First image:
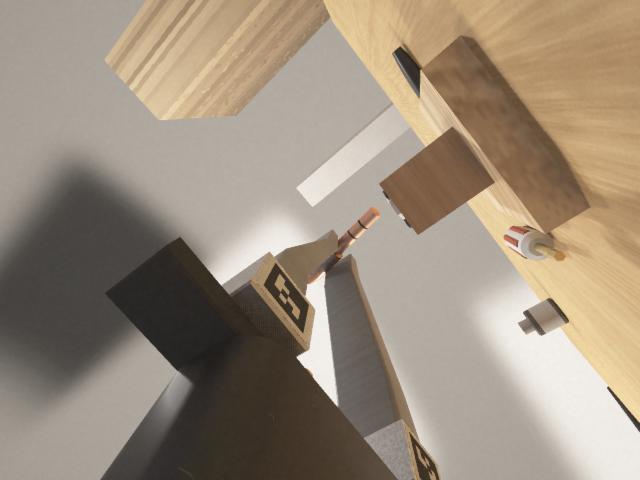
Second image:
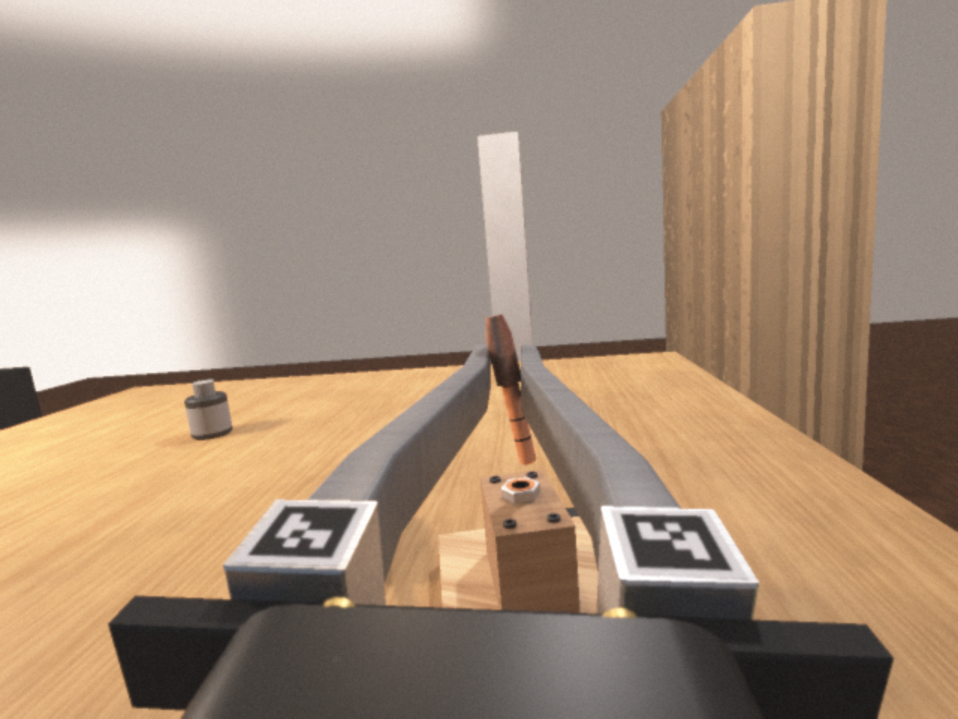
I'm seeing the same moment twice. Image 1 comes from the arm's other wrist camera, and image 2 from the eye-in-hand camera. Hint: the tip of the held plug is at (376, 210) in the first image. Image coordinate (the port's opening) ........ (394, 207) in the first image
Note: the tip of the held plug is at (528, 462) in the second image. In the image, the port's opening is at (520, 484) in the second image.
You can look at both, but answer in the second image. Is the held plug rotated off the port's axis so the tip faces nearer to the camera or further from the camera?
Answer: Nearer

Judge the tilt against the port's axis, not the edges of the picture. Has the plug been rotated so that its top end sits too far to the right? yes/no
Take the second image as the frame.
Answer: no

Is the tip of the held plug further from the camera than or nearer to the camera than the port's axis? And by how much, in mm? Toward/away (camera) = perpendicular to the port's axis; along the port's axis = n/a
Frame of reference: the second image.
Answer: 1.8 mm further

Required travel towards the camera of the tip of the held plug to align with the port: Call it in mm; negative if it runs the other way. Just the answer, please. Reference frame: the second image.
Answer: 1.8
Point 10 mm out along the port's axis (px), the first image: (376, 220)
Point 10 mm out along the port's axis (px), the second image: (518, 458)
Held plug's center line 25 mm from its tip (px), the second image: (512, 396)
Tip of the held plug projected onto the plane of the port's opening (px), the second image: (529, 482)
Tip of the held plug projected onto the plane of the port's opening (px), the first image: (389, 200)

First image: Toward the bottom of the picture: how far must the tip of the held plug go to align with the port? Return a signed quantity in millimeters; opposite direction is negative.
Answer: 3.8

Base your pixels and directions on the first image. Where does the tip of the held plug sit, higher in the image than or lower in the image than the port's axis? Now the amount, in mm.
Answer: 3.8 mm higher
